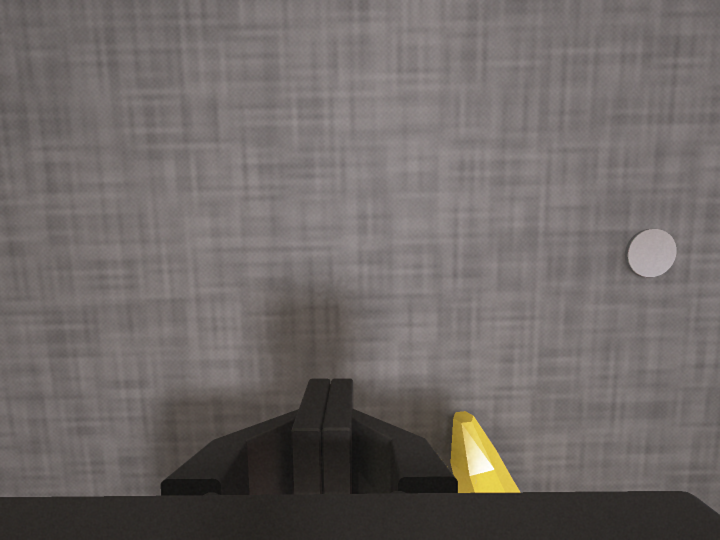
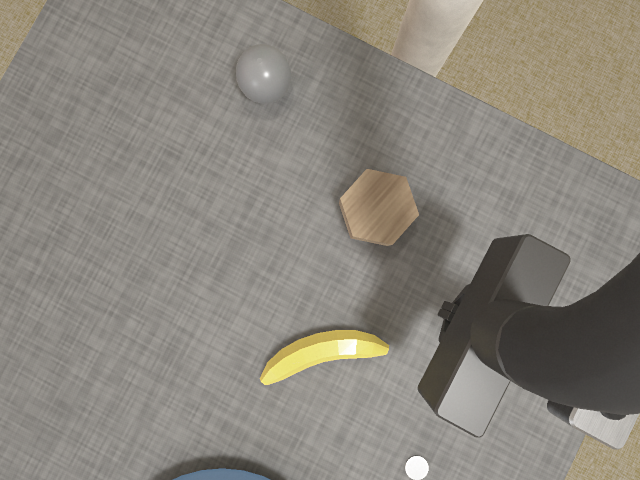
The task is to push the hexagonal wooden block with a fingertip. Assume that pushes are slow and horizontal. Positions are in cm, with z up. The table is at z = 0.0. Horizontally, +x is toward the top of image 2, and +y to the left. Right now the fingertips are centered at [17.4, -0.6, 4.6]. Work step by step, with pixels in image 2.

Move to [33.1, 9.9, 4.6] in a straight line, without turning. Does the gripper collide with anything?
Path of the gripper's tip: [453, 314] to [340, 150]
Height above the table: 4.6 cm to 4.6 cm
Nothing is in the way.
Answer: No
